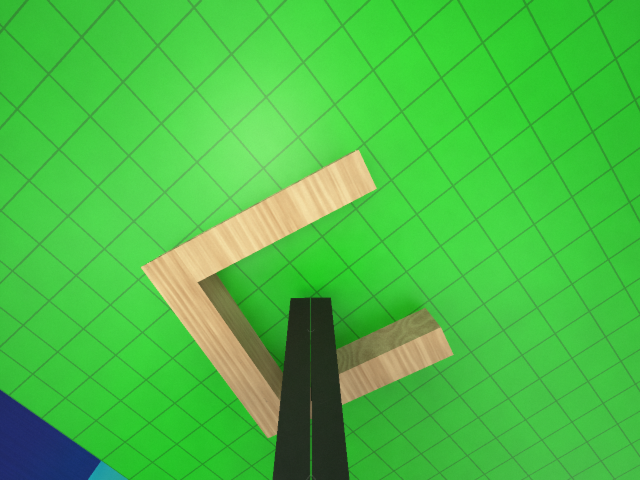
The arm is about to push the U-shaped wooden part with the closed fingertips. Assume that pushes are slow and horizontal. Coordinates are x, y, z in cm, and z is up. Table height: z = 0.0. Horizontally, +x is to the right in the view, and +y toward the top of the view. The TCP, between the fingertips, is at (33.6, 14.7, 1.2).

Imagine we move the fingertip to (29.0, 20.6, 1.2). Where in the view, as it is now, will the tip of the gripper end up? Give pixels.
(186, 167)

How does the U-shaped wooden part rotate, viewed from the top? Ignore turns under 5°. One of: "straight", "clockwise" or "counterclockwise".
counterclockwise

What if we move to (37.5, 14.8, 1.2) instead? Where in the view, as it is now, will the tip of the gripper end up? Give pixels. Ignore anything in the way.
(399, 303)

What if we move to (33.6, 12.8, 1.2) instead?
(311, 344)
